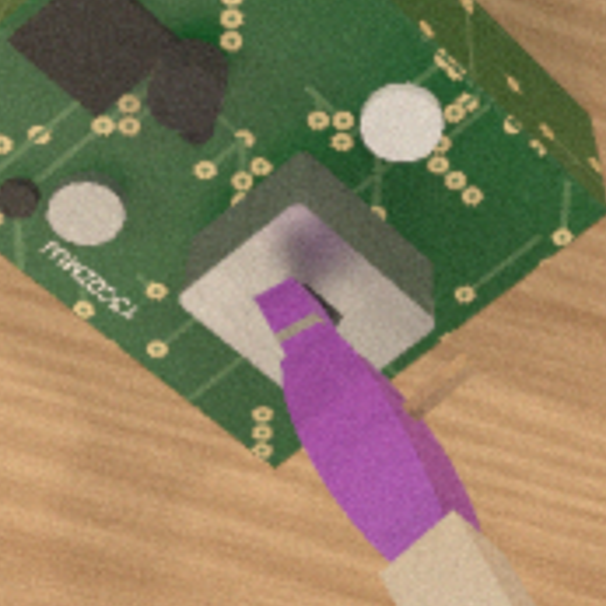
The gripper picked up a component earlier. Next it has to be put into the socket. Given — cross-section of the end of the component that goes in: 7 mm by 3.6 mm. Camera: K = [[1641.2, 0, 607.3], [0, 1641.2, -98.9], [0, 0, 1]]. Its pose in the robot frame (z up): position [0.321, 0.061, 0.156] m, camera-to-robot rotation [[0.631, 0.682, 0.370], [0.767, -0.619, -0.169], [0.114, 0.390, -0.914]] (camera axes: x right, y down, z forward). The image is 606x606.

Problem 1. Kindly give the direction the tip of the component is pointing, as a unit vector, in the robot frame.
[-0.38, -0.23, -0.90]

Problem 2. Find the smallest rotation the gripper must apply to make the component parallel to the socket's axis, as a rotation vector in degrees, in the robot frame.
[13, -23, 0]

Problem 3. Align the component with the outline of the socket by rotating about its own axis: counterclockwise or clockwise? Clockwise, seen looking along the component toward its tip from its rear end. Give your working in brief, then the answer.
Across its tip, its midline runs from (272, 314) to (305, 287)
Matched to the socket, that would run from (275, 316) to (303, 286)
So it's rolled about 10° clockwise
Final answer: Counterclockwise

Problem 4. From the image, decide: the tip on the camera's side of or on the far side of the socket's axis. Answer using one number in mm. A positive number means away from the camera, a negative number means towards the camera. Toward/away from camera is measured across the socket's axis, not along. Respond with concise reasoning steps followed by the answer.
Tip at (289, 301), socket at (308, 312)
Gap along the axis ≈ 3.0 mm
Pushed straight in, it lands at (291, 280)
Its miss has a component of 30.3 px towards the camera
Scale that way ≈ 9.04 px/mm
Offset = 30.3 / 9.04 = 3.4 mm
Final answer: -3.4

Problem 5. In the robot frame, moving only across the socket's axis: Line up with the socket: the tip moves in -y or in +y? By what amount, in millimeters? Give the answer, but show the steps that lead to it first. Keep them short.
Move right ≈ 1.8 mm, along [0.74, 0.67, 0.00]
Move away from the camera ≈ 3.4 mm, along [0.67, -0.74, 0.00]
y: 1.8 × 0.67 + 3.4 × -0.74 = -1.3 mm
Final answer: 1.3 mm -y

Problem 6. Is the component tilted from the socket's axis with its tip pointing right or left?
Left

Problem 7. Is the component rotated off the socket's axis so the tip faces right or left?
Left

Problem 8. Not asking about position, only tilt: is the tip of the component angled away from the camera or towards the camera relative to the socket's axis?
Towards
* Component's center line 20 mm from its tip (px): (382, 460)
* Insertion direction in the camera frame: [-0.11, -0.39, 0.91]
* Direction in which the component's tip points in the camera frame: [-0.52, -0.47, 0.72]
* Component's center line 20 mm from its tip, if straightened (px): (272, 457)
